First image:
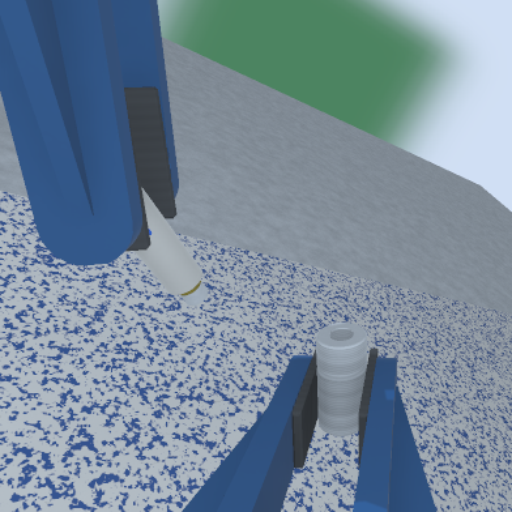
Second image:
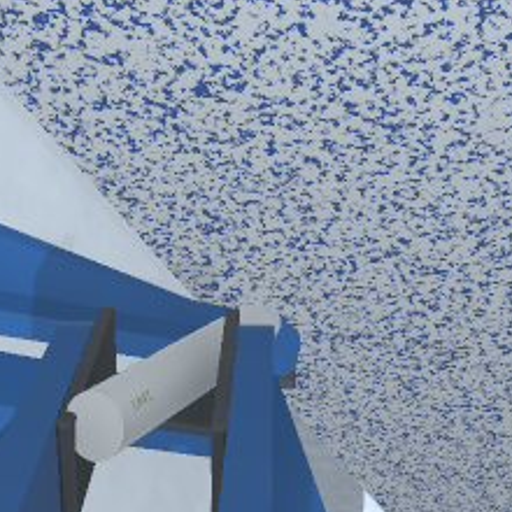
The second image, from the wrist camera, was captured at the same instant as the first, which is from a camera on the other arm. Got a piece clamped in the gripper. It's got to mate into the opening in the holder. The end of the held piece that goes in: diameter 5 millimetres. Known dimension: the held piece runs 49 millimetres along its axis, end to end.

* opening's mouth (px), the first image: (341, 334)
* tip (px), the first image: (197, 296)
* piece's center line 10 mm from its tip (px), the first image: (174, 266)
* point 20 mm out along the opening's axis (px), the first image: (340, 250)
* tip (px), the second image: (266, 320)
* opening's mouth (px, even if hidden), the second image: (241, 438)
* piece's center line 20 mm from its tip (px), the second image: (211, 354)
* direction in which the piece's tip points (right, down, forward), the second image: [0.38, 0.04, 0.92]
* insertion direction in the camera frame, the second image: [0.01, -0.29, 0.96]
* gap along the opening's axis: 8.9 mm
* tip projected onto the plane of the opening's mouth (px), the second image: (268, 290)
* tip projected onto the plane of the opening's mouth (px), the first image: (201, 333)
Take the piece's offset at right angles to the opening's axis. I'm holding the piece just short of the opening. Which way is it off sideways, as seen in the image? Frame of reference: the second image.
Right.
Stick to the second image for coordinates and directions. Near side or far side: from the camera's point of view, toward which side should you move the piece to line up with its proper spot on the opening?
Far side
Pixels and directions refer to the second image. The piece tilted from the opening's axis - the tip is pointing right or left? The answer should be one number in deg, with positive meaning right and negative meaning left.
23
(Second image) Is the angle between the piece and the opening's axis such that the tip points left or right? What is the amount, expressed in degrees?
23° right
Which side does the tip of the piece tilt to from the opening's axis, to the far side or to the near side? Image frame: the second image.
far side
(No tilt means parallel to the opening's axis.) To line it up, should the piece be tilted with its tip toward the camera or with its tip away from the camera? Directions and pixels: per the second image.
Tilt it 18° with its tip toward the camera.
